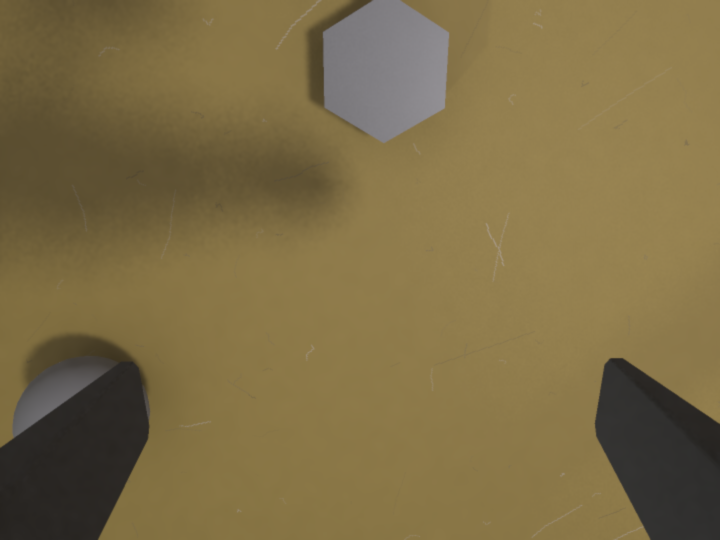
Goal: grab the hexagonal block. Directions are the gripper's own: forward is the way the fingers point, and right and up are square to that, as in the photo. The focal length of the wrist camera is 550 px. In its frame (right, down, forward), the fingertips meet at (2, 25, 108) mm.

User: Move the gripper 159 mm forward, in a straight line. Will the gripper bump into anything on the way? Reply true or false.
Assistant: true

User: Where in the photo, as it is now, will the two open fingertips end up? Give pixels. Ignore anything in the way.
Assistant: (272, 202) and (464, 199)

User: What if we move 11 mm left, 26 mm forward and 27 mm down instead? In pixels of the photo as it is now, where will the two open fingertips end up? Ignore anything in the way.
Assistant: (155, 427) and (501, 426)

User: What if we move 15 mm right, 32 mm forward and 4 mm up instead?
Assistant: (252, 310) and (614, 307)
